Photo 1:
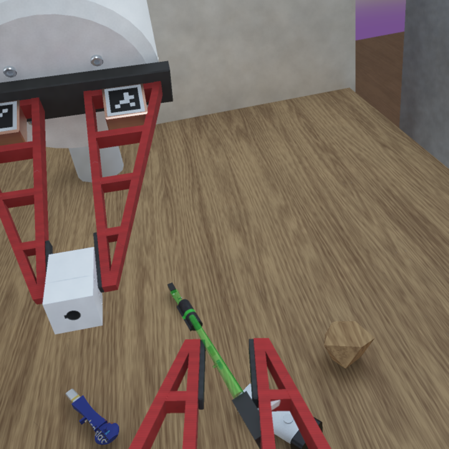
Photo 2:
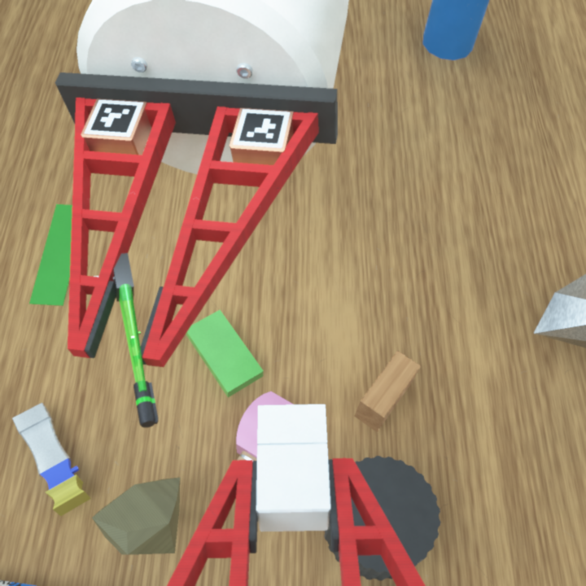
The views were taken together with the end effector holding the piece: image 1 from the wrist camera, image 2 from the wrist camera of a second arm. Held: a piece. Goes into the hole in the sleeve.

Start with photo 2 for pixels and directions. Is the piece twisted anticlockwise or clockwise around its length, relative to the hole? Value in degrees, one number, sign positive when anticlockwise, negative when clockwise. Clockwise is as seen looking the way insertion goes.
13
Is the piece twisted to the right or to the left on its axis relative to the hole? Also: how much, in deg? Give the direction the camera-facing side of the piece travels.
Right, 13°
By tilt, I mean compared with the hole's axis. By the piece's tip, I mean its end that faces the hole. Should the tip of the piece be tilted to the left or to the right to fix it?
The tip should be tilted to the left.
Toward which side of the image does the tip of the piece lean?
Right
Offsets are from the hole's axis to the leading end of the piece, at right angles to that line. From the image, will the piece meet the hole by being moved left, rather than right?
No
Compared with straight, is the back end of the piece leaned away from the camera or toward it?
Away from the camera
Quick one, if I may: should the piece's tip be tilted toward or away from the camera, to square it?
Away
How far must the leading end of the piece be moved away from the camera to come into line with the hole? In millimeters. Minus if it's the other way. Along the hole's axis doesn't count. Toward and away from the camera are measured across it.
-7.1
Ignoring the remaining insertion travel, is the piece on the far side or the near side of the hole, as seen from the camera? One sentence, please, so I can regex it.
It is on the far side.
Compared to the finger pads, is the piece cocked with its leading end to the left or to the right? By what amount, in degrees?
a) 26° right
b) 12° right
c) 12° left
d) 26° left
a
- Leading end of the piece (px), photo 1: (183, 303)
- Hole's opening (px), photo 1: (73, 315)
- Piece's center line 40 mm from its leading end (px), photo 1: (241, 399)
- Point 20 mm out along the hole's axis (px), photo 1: (70, 367)
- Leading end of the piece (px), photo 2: (148, 424)
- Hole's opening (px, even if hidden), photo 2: (291, 418)
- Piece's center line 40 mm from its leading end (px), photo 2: (125, 295)
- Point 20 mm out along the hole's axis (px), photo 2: (290, 345)
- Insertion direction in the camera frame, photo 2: [0.02, 0.81, -0.59]
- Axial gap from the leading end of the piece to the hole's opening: 0.6 mm
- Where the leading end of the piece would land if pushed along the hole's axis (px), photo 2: (147, 426)
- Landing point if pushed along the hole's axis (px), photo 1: (182, 301)
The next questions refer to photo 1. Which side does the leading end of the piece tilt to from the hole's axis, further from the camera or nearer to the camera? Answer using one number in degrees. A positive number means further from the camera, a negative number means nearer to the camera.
2
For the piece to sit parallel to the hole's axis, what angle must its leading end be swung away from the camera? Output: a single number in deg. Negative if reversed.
-2
